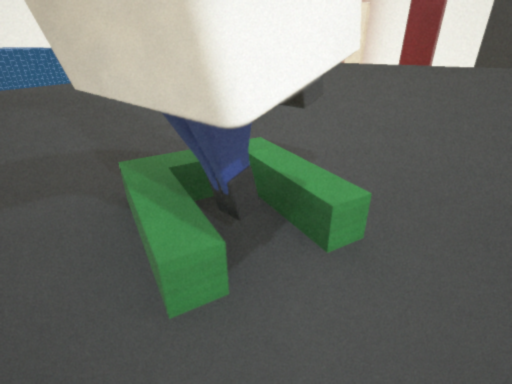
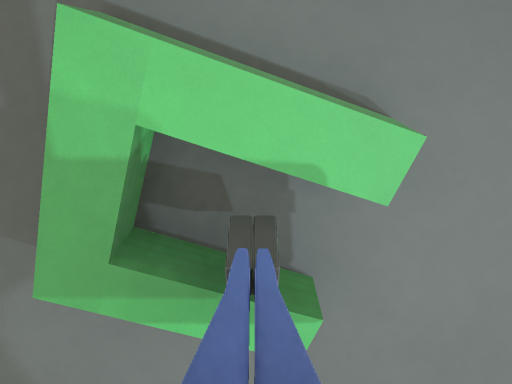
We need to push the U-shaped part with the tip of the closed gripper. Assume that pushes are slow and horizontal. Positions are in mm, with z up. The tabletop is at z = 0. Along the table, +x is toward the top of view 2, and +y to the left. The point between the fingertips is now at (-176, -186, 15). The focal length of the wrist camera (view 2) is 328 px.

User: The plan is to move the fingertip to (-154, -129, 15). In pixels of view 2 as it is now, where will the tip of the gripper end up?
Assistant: (84, 175)

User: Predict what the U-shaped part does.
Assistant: It slides along with almost no turn.

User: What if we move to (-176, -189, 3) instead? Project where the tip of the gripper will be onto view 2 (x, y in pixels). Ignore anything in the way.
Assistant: (260, 213)

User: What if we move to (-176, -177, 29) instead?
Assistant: (224, 251)

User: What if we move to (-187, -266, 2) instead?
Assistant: (443, 238)

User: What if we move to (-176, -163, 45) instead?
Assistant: (171, 284)

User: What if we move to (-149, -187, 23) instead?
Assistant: (254, 168)
